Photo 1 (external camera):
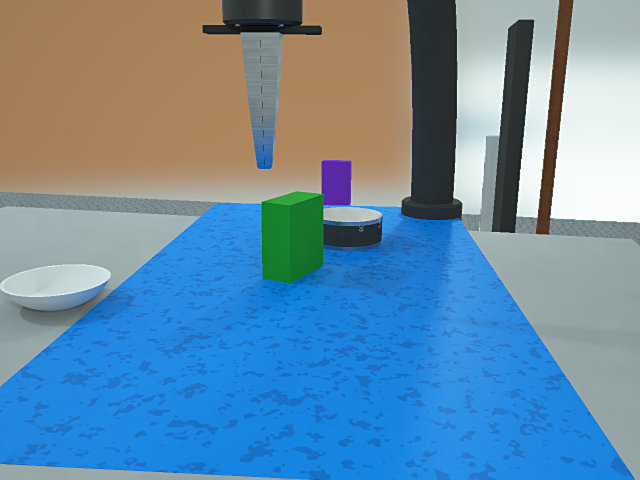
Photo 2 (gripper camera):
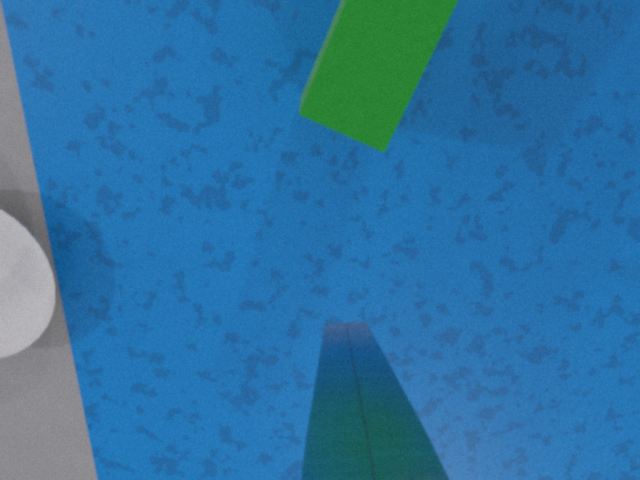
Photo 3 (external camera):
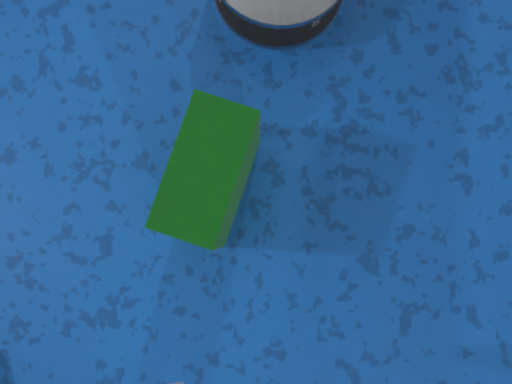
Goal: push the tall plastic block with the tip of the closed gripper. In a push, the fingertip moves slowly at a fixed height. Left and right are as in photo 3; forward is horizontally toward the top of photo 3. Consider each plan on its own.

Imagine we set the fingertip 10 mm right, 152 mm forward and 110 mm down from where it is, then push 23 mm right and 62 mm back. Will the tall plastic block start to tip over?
No

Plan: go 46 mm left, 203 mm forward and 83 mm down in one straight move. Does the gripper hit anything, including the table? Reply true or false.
false

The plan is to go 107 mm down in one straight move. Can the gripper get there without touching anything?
Yes.
